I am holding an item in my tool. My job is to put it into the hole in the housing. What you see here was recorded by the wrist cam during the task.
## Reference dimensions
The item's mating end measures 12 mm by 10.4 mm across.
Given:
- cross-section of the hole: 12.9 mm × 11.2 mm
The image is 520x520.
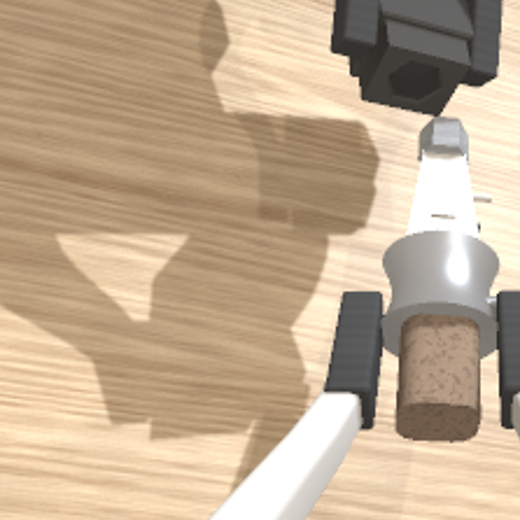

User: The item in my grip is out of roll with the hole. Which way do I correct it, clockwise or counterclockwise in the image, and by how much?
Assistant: Clockwise, by 18°.
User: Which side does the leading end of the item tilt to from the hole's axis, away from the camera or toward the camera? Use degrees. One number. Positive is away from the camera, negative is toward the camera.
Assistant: +9
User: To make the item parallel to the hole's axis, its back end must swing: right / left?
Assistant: right
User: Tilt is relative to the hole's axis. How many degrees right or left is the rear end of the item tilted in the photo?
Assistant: 7° left.
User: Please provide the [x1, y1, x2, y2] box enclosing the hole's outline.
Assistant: [389, 63, 440, 101]
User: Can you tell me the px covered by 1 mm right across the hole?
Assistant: 4.4
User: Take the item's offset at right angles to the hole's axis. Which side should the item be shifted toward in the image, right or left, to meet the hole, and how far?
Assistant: Left, 5 mm
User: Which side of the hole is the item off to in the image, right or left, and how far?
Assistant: Right, 5 mm
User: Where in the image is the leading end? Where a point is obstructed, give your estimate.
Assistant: (444, 133)
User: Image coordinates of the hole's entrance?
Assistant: (415, 83)
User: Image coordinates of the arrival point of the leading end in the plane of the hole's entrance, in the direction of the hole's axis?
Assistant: (442, 121)
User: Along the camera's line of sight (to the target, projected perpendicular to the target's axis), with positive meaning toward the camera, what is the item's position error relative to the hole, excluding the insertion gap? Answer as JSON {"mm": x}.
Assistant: {"mm": -14}
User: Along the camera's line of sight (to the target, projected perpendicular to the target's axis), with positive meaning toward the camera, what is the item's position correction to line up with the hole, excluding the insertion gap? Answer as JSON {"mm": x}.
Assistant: {"mm": 14}
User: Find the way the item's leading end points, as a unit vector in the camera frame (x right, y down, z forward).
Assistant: [-0.01, -0.74, 0.67]
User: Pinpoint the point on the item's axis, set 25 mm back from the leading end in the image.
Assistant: (442, 206)
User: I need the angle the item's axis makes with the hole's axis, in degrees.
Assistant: 12°
